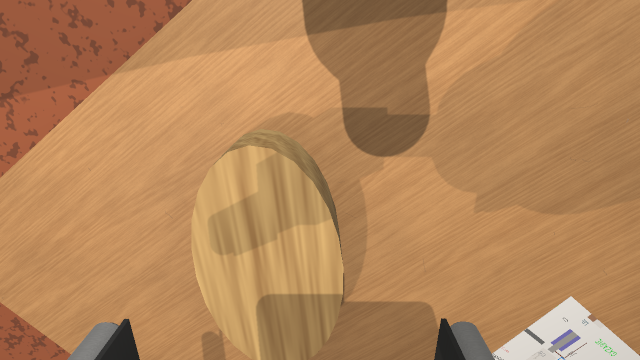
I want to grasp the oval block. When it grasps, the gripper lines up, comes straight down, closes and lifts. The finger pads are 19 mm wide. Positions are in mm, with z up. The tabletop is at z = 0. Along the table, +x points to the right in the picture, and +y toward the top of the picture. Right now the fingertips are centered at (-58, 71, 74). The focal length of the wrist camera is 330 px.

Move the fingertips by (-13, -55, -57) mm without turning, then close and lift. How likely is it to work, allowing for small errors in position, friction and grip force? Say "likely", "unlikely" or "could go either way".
could go either way

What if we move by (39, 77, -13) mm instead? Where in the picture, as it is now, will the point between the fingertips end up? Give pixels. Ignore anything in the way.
(434, 70)

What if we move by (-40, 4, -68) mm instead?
(217, 221)

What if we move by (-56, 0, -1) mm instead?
(99, 339)
